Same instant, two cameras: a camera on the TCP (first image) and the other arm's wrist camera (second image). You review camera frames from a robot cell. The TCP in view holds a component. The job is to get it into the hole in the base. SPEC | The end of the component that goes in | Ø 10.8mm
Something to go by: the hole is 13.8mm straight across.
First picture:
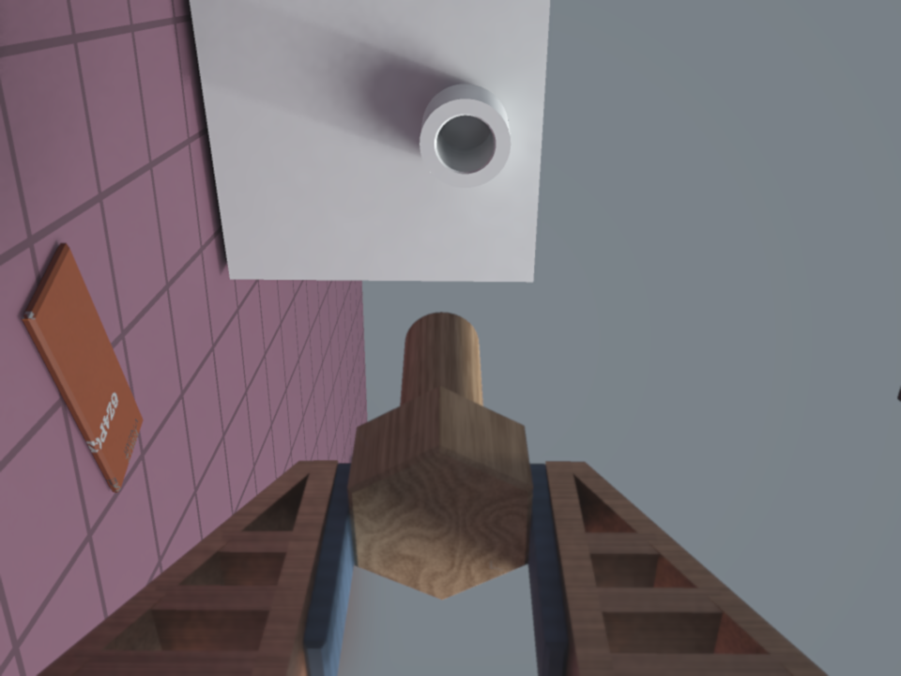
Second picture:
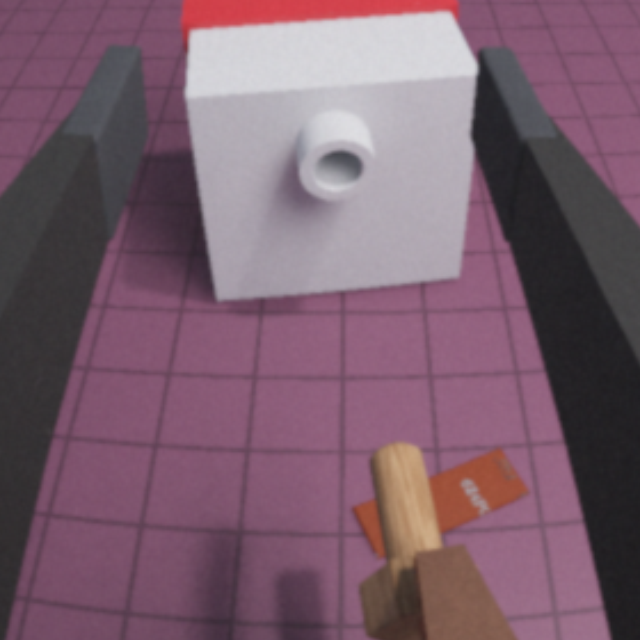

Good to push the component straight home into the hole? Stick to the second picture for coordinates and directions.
No. Move the component 3.7 mm toward the viewer. Then guide it straight in.
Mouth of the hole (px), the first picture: (465, 144)
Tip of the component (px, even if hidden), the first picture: (441, 338)
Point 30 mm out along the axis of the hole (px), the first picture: (465, 190)
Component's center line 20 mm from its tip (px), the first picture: (441, 419)
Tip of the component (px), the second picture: (394, 452)
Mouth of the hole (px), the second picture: (338, 170)
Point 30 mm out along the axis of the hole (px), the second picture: (352, 246)
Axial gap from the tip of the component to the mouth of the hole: 87.9 mm
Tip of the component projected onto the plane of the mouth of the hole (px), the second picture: (341, 180)
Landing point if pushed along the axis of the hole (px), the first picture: (449, 147)

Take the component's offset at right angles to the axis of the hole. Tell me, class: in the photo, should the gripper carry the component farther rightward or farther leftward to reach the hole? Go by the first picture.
It should carry it farther rightward.

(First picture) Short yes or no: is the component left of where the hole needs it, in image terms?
Yes

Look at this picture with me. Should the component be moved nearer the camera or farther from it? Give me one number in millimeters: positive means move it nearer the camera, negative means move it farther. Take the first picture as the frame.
+0.9 mm

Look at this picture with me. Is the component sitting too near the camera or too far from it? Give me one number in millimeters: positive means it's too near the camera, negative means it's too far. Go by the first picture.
-0.9 mm
